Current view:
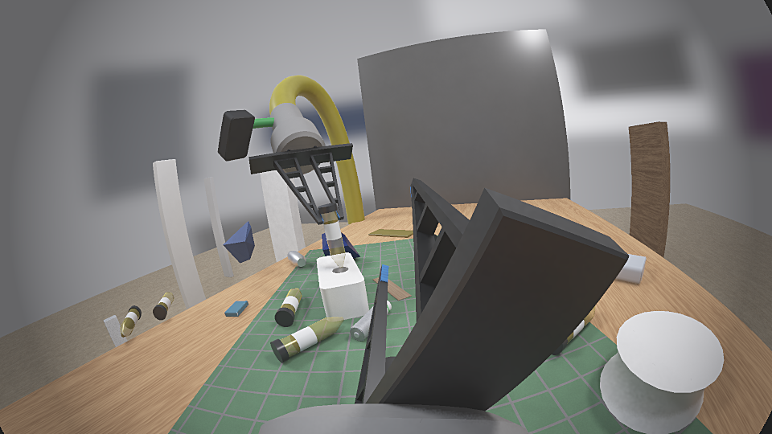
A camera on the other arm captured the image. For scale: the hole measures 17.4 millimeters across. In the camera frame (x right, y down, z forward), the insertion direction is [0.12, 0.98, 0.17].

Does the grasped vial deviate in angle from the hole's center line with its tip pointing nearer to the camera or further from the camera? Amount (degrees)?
Further, 1°
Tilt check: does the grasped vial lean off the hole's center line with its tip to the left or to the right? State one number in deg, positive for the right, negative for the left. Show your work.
Tip at (341, 267)
50 mm back along its center line: (330, 221)
If it were straight, that would be at (333, 220)
The difference has a component of 3.0 px to the left
At about 1.0 px/mm, that's 3.0 / 1.0 = 3.0 mm
Its top leans asin(3.0 / 50) = 3° that way, so its tip points to the right
=> +3
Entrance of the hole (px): (340, 269)
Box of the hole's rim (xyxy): [332, 266, 348, 273]
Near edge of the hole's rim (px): (340, 272)
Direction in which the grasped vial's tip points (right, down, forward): [0.18, 0.96, 0.20]
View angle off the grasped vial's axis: 69°
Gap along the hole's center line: 1.3 mm
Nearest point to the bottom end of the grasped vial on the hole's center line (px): (340, 268)
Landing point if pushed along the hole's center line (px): (341, 268)
